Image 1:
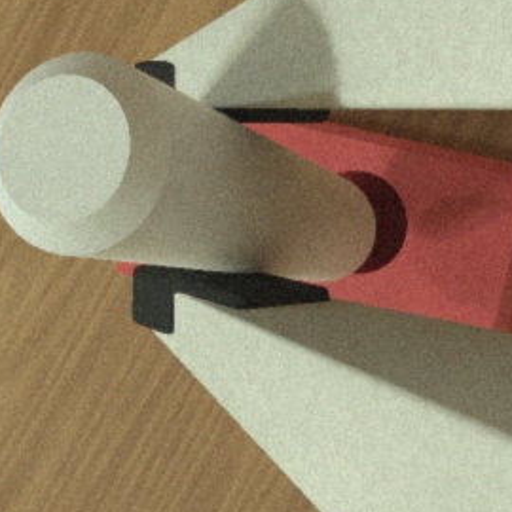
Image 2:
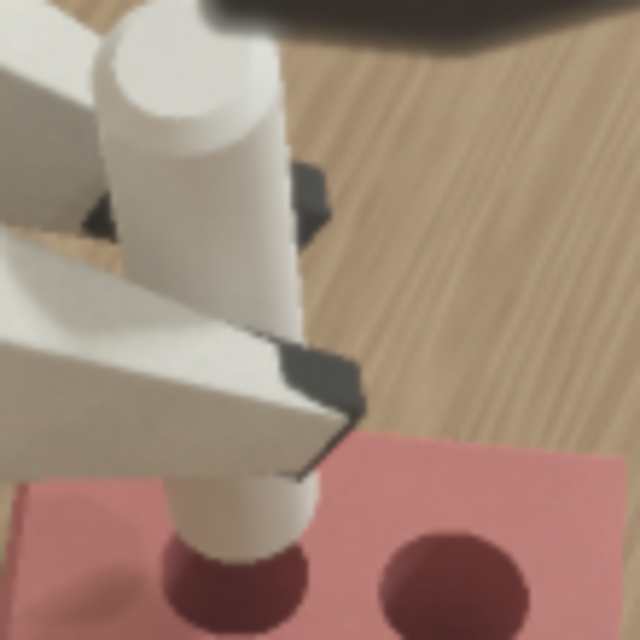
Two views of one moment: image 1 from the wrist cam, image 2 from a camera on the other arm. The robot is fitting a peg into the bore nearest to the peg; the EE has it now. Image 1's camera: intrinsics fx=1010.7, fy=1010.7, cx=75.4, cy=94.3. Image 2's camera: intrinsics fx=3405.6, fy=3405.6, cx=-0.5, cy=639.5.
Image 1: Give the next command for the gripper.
Tilt the peg's rear end 4 degrees toward the bottom of the picture and 8 degrees to the far side, pivoting on its tip. Shift the peg 0.0008 m toward the top of the picture. Then push it straight in.
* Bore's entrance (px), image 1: (355, 221)
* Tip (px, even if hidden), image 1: (323, 228)
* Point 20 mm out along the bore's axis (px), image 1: (299, 222)
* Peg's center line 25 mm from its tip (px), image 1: (270, 211)
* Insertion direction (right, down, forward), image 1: [0.57, 0.10, 0.81]
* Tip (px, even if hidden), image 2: (242, 502)
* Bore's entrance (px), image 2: (233, 572)
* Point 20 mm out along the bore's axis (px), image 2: (248, 460)
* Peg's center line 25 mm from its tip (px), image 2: (225, 376)
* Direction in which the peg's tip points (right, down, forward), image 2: [0.12, 0.40, 0.91]
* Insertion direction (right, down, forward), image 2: [0.00, 0.49, 0.87]
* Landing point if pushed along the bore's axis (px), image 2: (234, 565)
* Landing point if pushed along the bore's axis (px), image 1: (354, 227)
